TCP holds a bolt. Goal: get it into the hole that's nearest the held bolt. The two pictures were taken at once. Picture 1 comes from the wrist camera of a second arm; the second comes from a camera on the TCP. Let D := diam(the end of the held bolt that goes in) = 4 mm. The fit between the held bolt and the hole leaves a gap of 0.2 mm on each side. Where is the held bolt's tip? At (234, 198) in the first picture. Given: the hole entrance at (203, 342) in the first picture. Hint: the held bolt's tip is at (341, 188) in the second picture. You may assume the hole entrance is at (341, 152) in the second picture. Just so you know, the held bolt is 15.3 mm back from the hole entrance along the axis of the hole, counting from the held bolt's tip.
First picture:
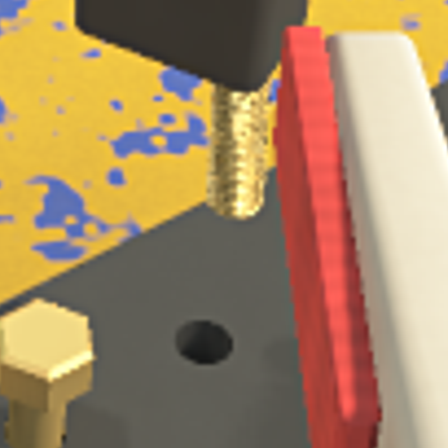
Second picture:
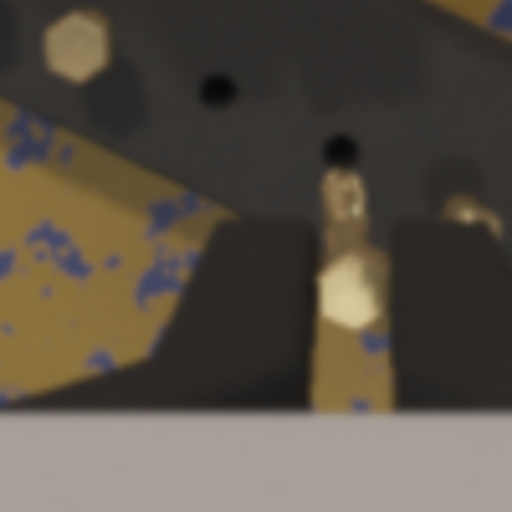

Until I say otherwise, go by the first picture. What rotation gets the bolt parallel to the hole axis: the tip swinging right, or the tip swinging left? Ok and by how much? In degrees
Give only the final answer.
4° left
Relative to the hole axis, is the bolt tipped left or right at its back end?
Left
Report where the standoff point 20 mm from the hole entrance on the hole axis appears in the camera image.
(236, 144)
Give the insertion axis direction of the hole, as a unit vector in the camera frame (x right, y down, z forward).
[-0.08, 0.73, 0.68]
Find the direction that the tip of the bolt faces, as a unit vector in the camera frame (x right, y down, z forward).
[0.00, 0.72, 0.69]
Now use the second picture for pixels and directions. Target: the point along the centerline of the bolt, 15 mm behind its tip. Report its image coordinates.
(348, 247)
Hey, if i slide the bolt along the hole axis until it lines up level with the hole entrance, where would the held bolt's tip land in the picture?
(343, 147)
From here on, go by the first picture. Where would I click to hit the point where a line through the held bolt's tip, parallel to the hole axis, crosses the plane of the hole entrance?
(209, 347)
